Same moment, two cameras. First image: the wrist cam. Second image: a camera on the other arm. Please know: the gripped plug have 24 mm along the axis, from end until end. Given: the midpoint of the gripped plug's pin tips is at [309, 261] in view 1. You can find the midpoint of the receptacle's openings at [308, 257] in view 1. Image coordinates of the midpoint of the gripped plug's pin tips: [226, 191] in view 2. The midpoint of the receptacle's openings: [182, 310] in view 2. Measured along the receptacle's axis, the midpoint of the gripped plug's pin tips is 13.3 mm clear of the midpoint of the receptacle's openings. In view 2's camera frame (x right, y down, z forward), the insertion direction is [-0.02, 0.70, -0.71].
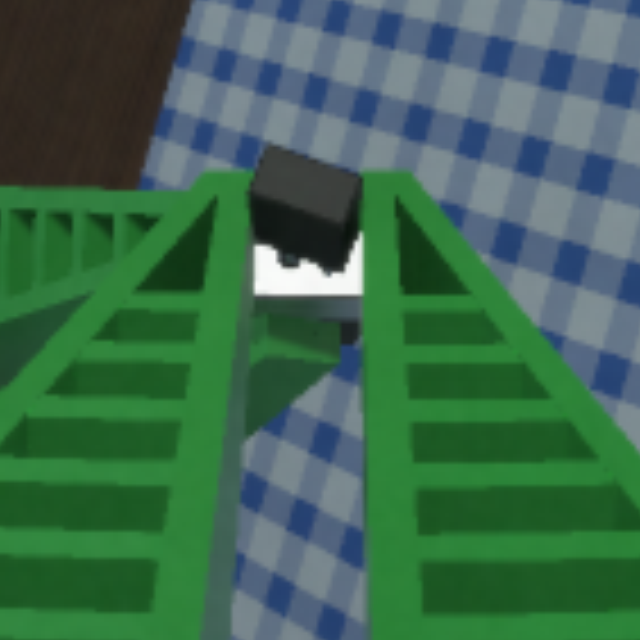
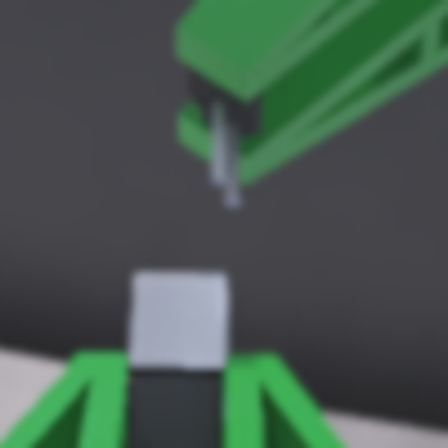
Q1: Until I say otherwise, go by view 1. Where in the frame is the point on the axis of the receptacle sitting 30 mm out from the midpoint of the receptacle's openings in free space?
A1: [316, 173]
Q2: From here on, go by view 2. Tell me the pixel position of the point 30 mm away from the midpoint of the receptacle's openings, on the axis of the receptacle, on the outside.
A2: [194, 57]
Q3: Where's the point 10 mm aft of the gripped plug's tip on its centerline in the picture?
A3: [226, 106]
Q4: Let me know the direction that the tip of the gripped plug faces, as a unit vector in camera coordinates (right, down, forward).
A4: [0.00, 0.72, -0.69]
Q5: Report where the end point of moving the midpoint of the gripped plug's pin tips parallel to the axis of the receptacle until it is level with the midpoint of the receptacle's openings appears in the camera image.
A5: [222, 309]
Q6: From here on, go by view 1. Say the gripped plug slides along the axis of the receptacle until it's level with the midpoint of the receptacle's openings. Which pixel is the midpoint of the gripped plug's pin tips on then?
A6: [306, 293]
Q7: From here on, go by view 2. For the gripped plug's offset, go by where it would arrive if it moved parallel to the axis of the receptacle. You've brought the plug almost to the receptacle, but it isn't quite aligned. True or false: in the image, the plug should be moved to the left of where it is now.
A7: True
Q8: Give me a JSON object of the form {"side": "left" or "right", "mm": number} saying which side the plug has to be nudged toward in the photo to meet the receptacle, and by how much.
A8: {"side": "left", "mm": 3.5}
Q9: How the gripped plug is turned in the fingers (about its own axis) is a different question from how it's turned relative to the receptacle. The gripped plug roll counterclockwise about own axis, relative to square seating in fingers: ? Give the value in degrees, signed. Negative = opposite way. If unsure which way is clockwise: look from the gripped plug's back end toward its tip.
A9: -20
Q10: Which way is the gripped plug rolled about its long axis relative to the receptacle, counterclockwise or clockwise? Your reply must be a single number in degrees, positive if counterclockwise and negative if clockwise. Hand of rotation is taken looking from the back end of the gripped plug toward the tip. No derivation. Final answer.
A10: -20
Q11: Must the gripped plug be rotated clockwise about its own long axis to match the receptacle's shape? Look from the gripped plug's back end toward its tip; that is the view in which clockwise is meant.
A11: no
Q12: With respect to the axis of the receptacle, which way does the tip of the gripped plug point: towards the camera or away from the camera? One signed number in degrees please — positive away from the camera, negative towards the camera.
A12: 2
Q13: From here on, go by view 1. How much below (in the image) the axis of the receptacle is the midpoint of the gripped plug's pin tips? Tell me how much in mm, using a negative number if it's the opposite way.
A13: 3.5
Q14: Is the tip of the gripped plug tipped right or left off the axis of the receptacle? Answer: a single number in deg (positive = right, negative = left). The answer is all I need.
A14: 2
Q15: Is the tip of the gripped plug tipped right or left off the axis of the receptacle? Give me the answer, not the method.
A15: right
